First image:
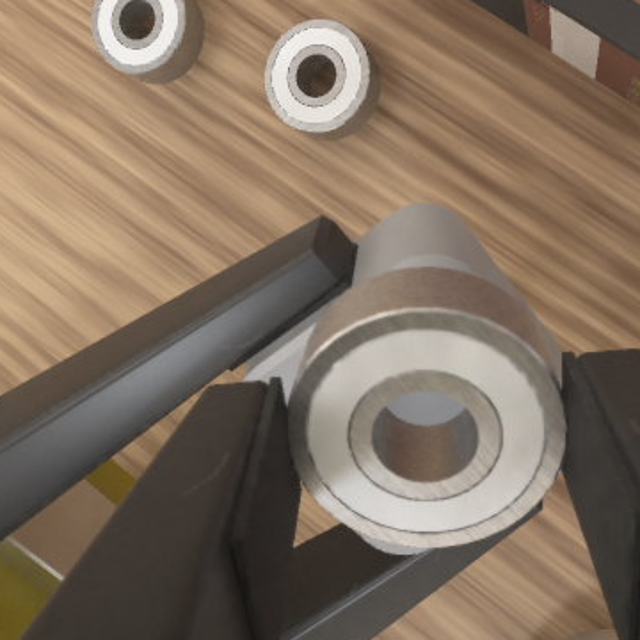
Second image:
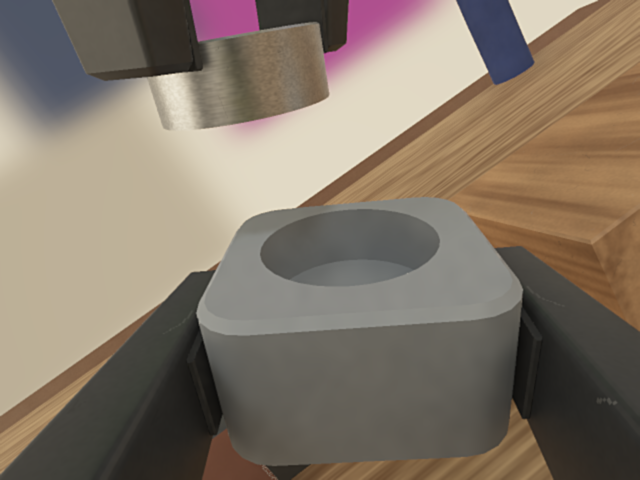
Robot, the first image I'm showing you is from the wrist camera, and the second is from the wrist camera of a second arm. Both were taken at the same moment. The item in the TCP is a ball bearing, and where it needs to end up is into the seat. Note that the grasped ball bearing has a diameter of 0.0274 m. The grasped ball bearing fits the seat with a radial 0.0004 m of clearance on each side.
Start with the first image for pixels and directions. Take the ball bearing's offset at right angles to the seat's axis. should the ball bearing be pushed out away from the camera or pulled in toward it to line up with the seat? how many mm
pushed out away from the camera, 18.0 mm
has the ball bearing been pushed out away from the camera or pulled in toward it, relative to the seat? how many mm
pulled in toward the camera, 18.0 mm
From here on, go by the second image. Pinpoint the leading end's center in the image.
[247, 108]
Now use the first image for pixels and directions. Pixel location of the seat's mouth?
[422, 419]
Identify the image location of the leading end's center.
[425, 384]
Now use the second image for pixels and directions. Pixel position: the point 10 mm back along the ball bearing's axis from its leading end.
[232, 43]
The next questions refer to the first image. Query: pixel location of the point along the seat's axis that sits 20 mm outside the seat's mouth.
[429, 510]
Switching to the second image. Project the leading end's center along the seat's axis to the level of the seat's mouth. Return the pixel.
[266, 224]
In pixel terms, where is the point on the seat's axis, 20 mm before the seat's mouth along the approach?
[337, 112]
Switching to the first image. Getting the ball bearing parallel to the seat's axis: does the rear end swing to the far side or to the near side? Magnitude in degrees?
far side, 2 degrees
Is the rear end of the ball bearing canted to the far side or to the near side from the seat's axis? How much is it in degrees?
near side, 2 degrees
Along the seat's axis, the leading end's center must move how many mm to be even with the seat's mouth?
20.5 mm
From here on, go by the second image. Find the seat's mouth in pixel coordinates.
[348, 240]
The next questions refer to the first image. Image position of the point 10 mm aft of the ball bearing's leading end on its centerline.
[424, 434]
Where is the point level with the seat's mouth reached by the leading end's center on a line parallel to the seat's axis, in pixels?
[417, 305]
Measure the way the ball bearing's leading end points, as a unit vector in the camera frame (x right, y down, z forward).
[0.07, -0.43, 0.90]
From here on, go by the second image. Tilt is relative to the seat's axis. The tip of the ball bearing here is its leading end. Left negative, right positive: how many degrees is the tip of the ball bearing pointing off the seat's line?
4°
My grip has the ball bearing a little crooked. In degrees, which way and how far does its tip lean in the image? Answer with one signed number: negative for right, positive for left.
-4°
